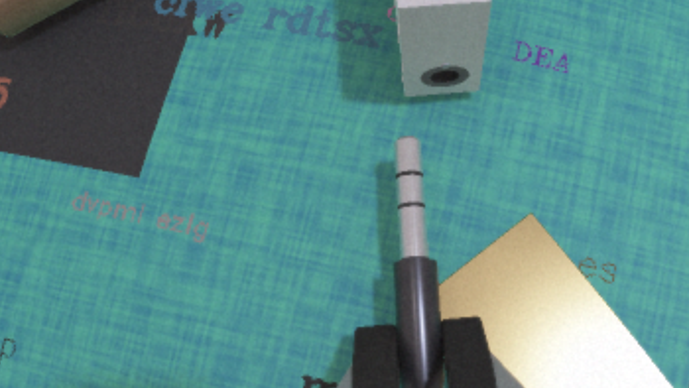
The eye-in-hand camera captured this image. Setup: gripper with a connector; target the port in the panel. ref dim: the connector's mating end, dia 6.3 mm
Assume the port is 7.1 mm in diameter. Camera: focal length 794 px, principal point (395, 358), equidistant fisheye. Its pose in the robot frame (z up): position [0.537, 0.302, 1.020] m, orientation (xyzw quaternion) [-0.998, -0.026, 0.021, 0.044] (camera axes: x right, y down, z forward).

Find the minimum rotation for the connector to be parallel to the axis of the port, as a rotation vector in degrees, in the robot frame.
[0, 0, 2]
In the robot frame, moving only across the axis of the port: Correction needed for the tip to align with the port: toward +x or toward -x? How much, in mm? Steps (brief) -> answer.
Move to the right ≈ 10.6 mm, along [0.99, 0.14, 0.04]
Move further from the camera ≈ 1.4 mm, along [0.04, 0.01, -1.00]
x: 10.6 × 0.99 + 1.4 × 0.04 = 10.5 mm
Answer: 10.5 mm +x
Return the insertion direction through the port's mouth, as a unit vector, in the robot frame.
[-0.14, 0.99, 0.00]
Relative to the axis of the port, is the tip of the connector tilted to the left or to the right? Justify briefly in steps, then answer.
Tip at (407, 139)
50 mm back along its center line: (420, 350)
If it were straight, that would be at (427, 350)
The difference has a component of 7.1 px to the left
At about 4.49 px/mm, that's 7.1 / 4.49 = 1.6 mm
Its back end leans asin(1.6 / 50) = 2° that way, so its tip points to the right
Answer: right
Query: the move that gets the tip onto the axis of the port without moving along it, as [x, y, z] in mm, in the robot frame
[10.5, 1.5, -1.0]
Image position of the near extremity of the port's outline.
(444, 70)
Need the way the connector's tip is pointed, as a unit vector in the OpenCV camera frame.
[-0.06, -0.99, 0.09]
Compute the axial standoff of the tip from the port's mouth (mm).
15.9
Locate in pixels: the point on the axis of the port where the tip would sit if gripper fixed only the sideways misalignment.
(452, 136)
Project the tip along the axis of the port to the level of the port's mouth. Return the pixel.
(400, 78)
